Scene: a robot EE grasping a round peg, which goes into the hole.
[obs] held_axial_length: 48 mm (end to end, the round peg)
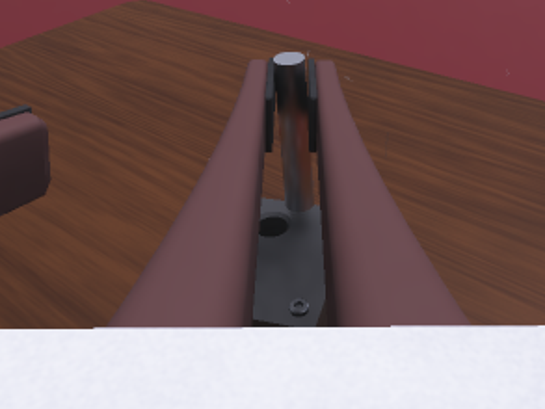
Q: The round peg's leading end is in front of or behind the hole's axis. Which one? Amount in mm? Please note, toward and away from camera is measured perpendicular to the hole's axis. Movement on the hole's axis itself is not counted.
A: Behind, 0.5 mm

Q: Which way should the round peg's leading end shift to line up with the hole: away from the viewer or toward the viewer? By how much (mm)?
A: Toward, 0.5 mm

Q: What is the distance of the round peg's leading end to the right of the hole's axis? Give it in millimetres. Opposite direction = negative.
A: +8.9

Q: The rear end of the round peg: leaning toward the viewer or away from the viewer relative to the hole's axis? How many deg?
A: 0°
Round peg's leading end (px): (299,203)
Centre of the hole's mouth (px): (271,223)
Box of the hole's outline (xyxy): [255, 213, 287, 234]
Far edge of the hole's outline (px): (271,213)
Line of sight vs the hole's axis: 52°

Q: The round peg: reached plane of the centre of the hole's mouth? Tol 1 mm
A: No
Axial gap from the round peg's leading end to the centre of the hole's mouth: 6.1 mm
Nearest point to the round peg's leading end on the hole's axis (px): (270,207)
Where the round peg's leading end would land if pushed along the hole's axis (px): (301,219)
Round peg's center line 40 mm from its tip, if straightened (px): (290,83)
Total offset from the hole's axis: 8.9 mm
